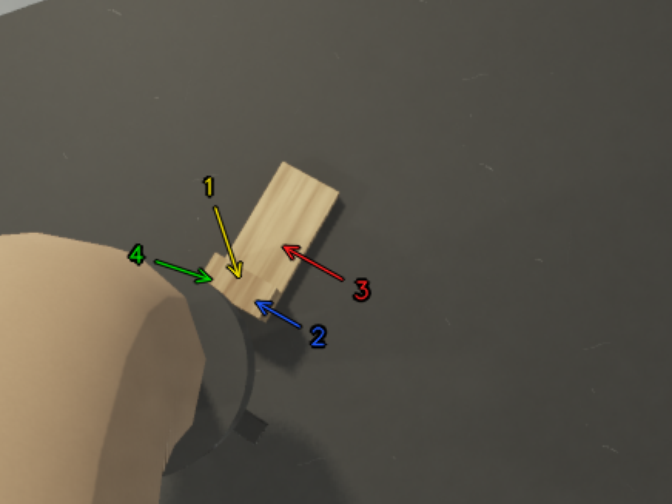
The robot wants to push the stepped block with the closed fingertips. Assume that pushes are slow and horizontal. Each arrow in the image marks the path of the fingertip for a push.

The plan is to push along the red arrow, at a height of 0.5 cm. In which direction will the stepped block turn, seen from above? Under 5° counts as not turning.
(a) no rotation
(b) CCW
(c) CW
b

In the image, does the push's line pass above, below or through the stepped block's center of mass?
Above it

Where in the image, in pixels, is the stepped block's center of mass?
(261, 259)

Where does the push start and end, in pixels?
From (342, 279) to (284, 247)
